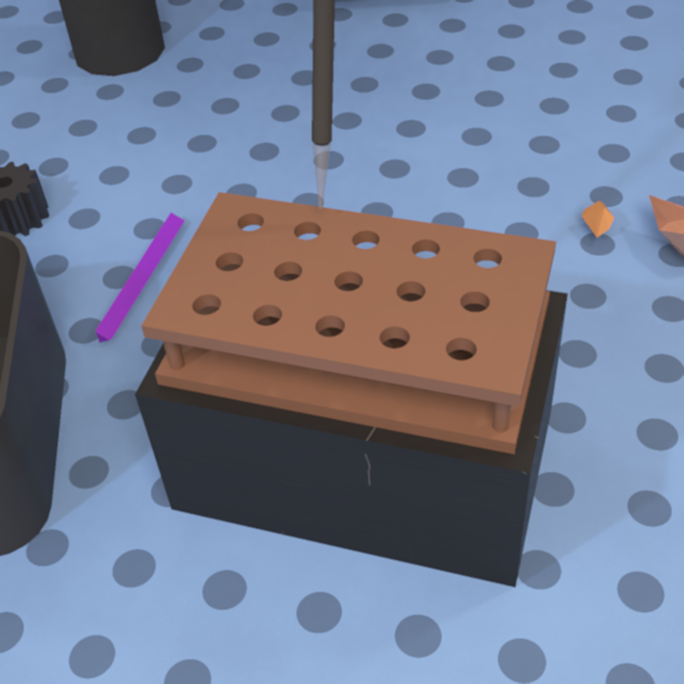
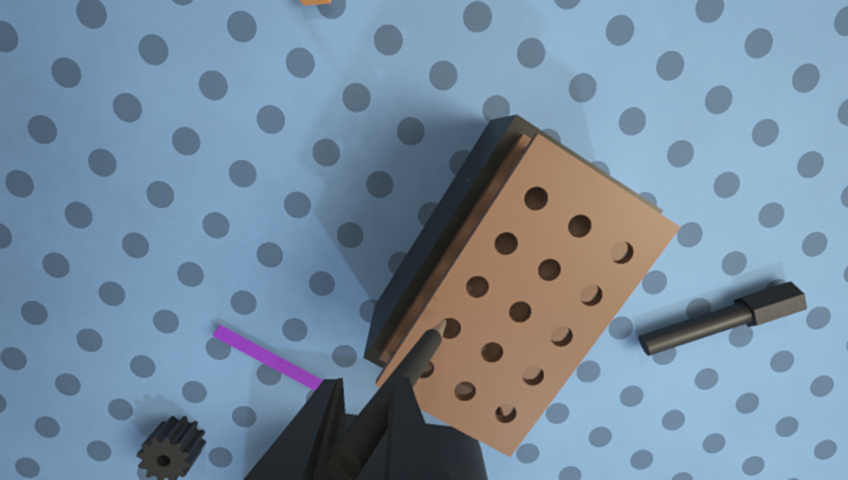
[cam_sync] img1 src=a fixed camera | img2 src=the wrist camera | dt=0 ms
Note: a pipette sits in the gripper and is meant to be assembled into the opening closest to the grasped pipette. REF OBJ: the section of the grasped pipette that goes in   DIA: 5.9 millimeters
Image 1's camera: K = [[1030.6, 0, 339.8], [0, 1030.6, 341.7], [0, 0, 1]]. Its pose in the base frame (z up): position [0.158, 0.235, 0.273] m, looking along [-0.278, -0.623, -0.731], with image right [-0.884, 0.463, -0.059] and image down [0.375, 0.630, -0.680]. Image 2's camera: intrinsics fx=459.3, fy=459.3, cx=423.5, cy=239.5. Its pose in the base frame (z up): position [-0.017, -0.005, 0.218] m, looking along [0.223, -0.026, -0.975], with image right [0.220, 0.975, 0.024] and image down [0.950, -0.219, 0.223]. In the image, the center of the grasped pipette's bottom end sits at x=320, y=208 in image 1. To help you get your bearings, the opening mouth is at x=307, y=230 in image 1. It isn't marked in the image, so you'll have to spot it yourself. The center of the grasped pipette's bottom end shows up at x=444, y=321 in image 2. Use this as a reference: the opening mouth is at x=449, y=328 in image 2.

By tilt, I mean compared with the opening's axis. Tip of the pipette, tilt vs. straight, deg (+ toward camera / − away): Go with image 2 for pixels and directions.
-11°

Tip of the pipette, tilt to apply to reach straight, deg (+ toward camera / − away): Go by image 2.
11°

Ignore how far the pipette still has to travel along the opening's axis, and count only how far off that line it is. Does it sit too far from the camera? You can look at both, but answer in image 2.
No.

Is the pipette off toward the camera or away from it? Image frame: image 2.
toward

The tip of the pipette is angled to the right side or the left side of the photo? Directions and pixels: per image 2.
It is angled to the right side.

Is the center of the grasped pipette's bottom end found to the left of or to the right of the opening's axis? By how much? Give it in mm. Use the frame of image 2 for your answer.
left, 1.5 mm

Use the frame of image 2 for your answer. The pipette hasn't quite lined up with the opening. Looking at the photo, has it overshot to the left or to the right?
It has overshot to the left.
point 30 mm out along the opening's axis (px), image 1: x=299, y=157
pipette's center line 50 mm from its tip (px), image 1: x=323, y=57
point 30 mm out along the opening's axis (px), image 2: x=456, y=365
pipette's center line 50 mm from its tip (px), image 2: x=413, y=365
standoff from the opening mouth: 6.1 mm
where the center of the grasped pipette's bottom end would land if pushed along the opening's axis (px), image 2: x=443, y=315
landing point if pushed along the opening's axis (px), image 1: x=321, y=222

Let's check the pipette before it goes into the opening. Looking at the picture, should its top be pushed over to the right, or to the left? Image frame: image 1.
Left

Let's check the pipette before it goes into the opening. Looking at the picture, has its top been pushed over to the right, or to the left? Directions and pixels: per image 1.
Right
